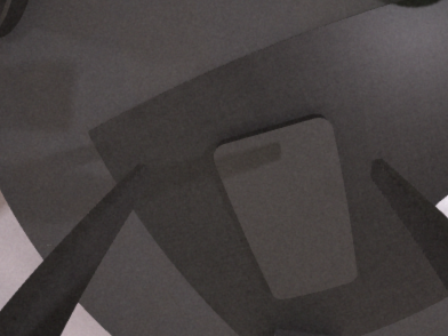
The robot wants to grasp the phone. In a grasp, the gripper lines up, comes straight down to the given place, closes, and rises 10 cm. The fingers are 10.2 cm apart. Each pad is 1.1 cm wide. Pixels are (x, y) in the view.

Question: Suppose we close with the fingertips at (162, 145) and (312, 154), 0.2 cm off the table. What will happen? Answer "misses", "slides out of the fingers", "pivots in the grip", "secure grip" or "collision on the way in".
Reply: collision on the way in
